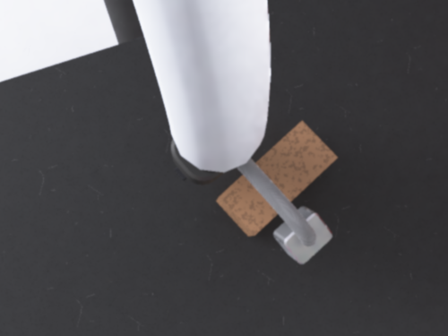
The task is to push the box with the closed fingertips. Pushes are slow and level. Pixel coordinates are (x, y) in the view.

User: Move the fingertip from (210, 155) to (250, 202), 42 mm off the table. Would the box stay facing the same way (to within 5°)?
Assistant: No
